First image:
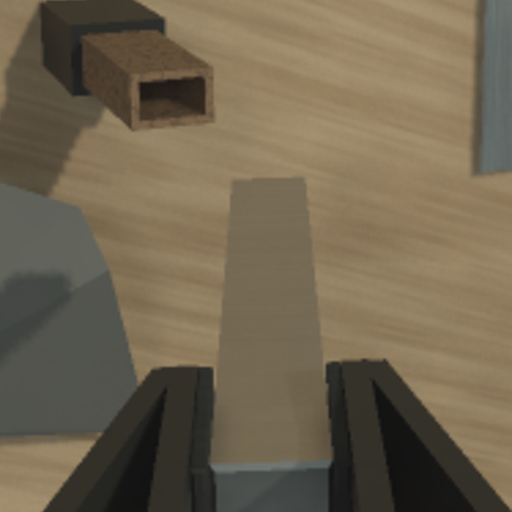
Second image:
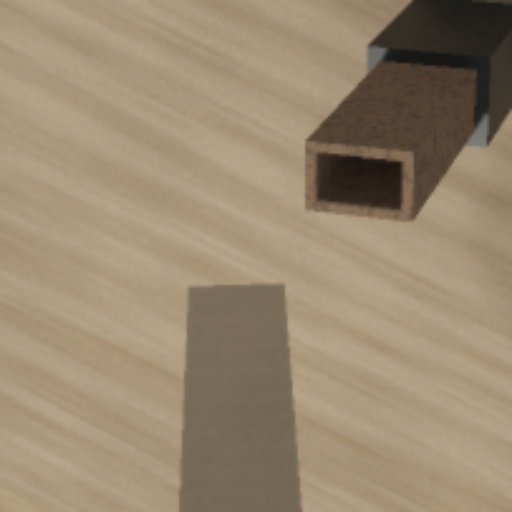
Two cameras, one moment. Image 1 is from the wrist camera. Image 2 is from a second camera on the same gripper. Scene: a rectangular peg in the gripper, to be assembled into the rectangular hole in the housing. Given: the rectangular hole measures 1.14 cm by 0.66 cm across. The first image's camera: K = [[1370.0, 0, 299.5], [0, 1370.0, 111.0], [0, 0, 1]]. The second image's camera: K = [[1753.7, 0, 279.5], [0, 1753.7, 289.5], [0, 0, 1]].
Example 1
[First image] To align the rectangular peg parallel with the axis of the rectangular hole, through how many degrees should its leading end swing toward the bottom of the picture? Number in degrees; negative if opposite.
0
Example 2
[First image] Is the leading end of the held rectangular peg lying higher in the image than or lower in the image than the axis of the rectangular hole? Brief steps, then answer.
Leading end at [269, 195], rectangular hole at [172, 99]
Gap along the axis ≈ 46.5 mm
Pushed straight in, it lands at [173, 116]
Its miss has a component of 17.5 px toward the bottom of the picture
Scale that way ≈ 5.82 px/mm
Offset = 17.5 / 5.82 = 3.0 mm
Answer: Lower
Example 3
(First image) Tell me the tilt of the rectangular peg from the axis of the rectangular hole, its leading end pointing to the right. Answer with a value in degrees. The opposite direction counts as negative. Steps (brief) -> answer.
Leading end at [269, 195]
50 mm back along its center line: [270, 346]
If it were straight, that would be at [435, 332]
The difference has a component of 154.8 px to the left
At about 9.1 px/mm, that's 154.8 / 9.1 = 17.0 mm
Its tail end leans asin(17.0 / 50) = 20° that way, so its leading end points to the right
Answer: 20
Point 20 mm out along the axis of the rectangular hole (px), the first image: [209, 127]
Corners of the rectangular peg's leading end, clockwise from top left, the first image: [235, 181], [302, 179], [302, 209], [236, 211]
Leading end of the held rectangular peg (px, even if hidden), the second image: [237, 305]
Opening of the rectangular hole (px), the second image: [358, 181]
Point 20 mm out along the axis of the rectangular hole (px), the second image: [312, 239]
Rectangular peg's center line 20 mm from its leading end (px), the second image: [238, 395]
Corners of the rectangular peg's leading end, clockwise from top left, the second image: [193, 288], [280, 285], [281, 322], [194, 325]
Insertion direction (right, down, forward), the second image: [0.31, -0.39, 0.86]
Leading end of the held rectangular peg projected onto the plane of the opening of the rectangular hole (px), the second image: [358, 159]
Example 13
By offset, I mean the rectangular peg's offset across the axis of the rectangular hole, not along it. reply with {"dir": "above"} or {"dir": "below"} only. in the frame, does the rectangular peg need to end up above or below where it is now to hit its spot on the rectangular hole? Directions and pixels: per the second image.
{"dir": "below"}
